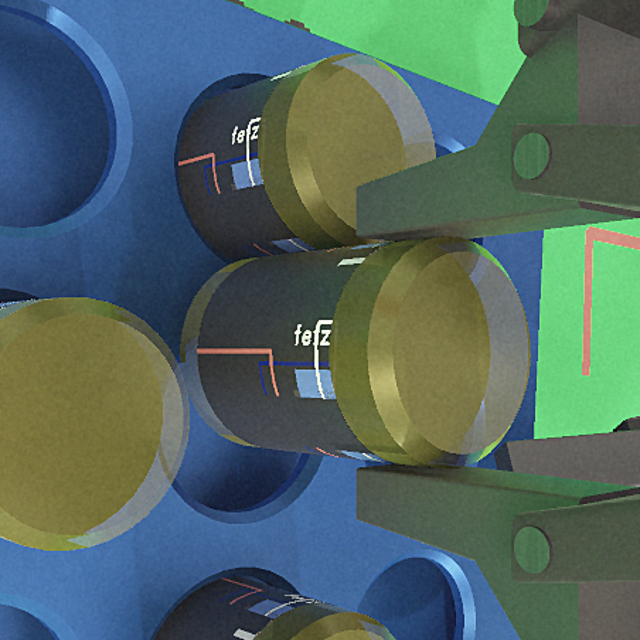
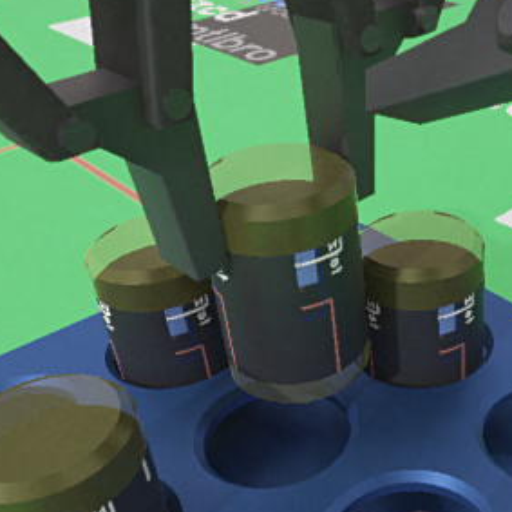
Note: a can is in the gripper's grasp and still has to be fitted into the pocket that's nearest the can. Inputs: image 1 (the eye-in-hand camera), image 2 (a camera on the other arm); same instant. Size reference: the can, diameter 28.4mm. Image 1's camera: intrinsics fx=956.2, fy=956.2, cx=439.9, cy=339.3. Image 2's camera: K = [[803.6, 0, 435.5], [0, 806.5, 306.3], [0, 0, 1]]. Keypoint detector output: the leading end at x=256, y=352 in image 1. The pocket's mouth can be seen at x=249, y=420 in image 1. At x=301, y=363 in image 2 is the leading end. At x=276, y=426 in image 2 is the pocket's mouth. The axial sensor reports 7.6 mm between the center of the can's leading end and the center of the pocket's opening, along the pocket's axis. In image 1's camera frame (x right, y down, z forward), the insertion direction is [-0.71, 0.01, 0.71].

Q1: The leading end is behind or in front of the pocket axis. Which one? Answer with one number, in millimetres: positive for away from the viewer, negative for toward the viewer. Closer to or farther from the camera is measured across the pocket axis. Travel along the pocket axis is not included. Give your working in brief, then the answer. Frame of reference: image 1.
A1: Image 1: leading end at x=256, y=352, pocket at x=249, y=420
Image 2: leading end at x=301, y=363, pocket at x=276, y=426
Let g be the gap along the axis, d the offset away from image 1's camera, and s the offset downward in image 1
s ≈ -10.6 mm
In image 1 it looks -0.1 mm out along the axis: 0.56 g + 0.83 d + 0.05 s = -0.1
In image 2 it looks 11.7 mm out along the axis: 0.74 g - 0.59 d - 0.31 s = 11.7
Solving: g = 7.7 mm, d = -4.7 mm
=> -4.7
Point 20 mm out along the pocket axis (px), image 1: x=327, y=427
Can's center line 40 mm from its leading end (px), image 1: x=446, y=352
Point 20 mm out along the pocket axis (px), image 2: x=262, y=348
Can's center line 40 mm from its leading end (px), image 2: x=276, y=189
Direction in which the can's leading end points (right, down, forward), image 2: [0.01, 0.81, 0.58]
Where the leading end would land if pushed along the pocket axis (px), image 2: x=305, y=391
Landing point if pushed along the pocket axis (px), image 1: x=228, y=352
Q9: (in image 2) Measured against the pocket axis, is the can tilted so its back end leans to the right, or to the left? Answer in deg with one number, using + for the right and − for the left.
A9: 0
